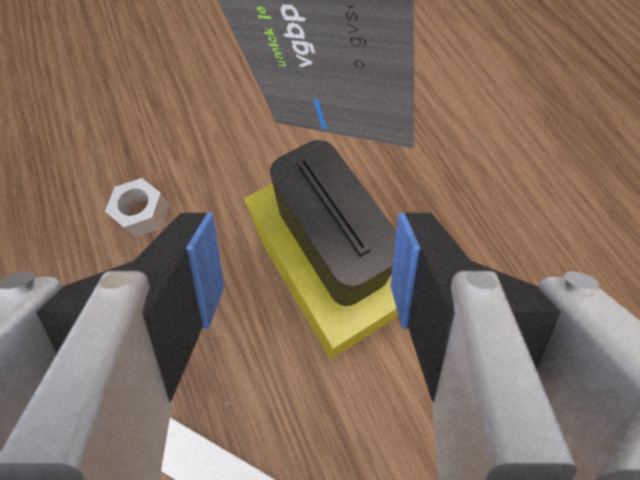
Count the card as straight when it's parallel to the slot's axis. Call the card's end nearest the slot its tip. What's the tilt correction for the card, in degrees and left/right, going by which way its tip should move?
13° left
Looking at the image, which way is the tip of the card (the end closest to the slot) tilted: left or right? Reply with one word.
right
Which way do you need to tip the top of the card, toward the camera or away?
toward
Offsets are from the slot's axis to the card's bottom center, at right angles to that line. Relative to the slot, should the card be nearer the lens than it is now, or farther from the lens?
Nearer
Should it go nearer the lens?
Yes
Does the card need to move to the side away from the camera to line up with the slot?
No
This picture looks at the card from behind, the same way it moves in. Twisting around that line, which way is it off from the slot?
Counterclockwise.
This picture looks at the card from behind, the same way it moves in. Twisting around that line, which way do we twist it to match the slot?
Clockwise.
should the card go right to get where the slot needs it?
no
